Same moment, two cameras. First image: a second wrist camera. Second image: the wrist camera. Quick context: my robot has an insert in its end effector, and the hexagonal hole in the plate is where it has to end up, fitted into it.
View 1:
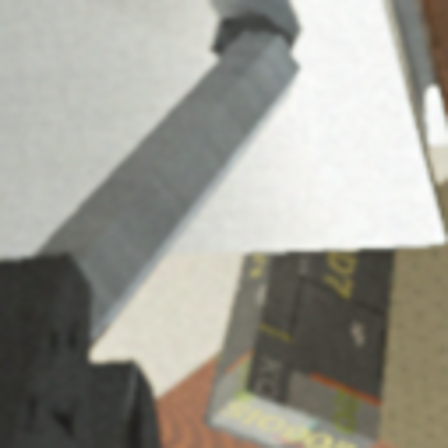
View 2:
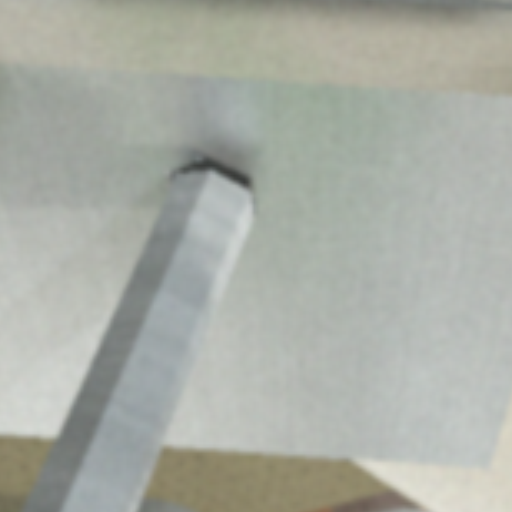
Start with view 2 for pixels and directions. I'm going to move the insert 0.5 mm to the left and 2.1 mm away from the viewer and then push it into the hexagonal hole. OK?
Not yet. Swing the insert's tail end 9° to the right and 16° toward the viewer, pivoting on its tip. Then make that move, and slide it straight in.
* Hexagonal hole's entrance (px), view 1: (252, 46)
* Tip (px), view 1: (268, 62)
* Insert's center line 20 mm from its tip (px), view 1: (171, 175)
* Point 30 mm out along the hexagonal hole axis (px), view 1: (184, 281)
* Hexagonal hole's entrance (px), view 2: (211, 193)
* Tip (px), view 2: (216, 194)
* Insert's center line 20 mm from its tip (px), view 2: (139, 373)
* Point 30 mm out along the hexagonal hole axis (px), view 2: (150, 452)
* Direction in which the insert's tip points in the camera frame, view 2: [0.28, -0.83, 0.48]
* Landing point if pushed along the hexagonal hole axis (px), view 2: (219, 181)
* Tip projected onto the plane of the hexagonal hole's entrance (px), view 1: (271, 51)
